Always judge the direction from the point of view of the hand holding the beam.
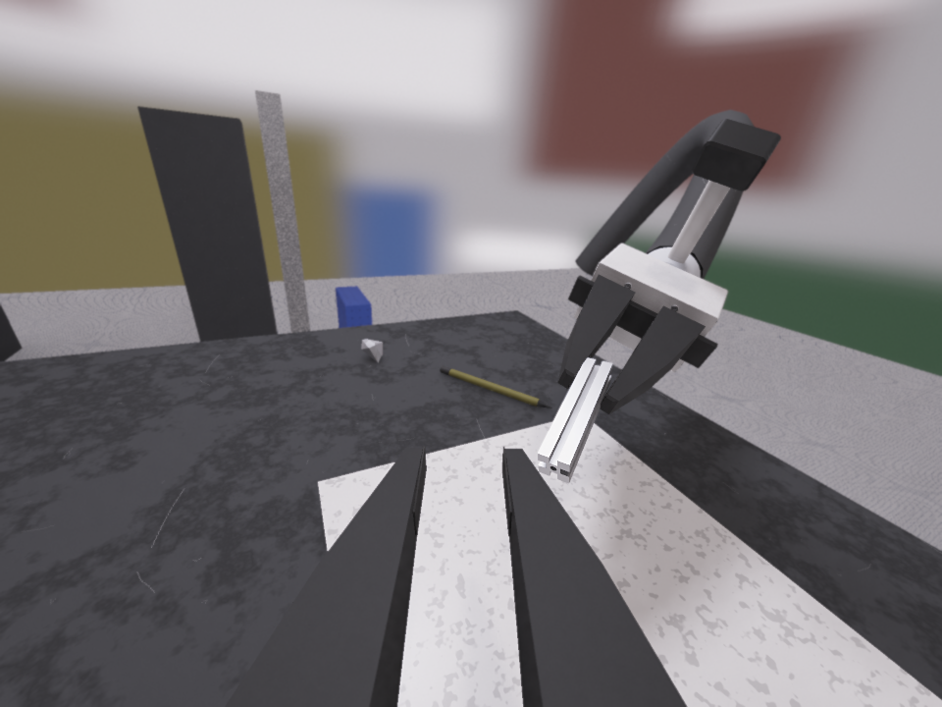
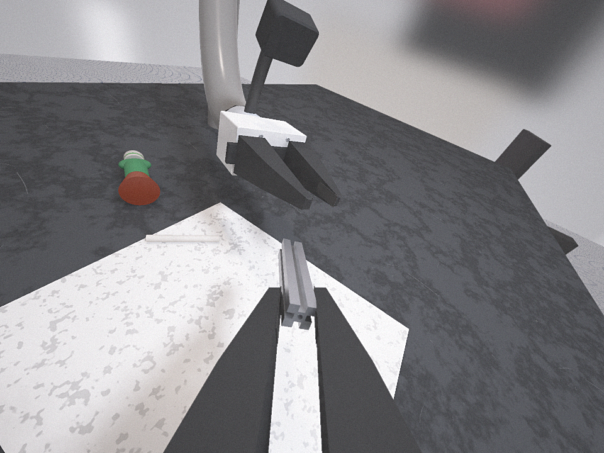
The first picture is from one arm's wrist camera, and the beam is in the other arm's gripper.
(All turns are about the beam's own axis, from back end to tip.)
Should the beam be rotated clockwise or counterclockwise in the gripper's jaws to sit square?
Counterclockwise
